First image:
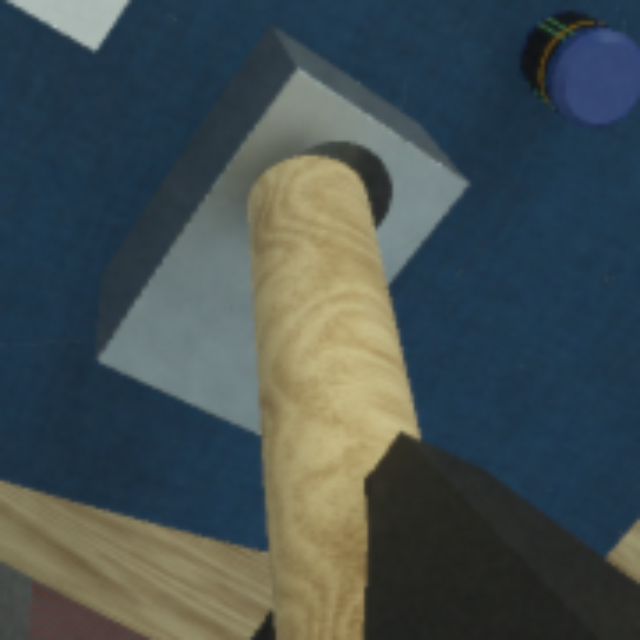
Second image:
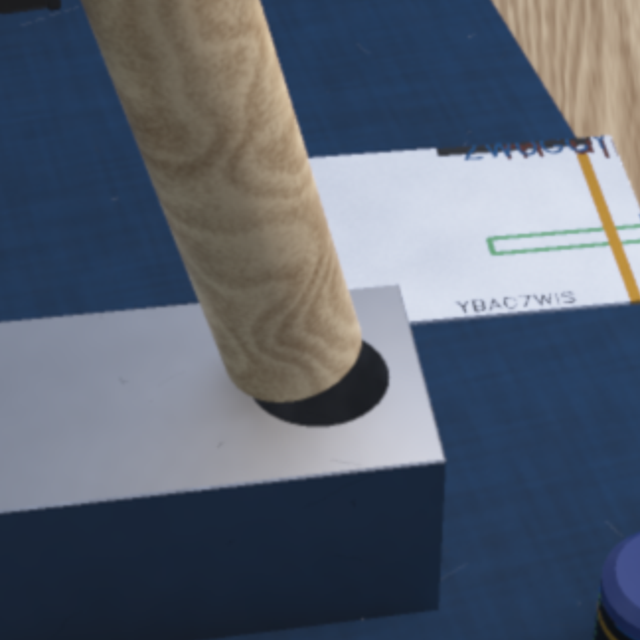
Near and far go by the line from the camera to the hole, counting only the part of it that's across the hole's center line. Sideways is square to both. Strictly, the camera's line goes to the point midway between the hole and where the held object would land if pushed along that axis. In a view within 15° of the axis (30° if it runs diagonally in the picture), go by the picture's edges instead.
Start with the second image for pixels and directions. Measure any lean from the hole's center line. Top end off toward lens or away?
toward
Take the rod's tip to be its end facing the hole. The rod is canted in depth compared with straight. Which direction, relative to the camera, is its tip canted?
Away from the camera
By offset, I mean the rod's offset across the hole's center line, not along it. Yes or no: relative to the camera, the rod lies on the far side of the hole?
Yes
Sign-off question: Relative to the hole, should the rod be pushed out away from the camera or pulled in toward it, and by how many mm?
In toward the camera, 4 mm
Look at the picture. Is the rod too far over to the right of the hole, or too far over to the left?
left
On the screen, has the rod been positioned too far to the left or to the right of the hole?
It has been positioned too far to the left.
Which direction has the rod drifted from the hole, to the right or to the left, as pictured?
It has drifted to the left.
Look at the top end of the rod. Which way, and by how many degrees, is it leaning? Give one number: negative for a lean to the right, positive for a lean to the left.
+12.3°
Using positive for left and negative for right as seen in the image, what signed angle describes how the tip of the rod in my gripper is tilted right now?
-12.3°
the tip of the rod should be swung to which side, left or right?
left
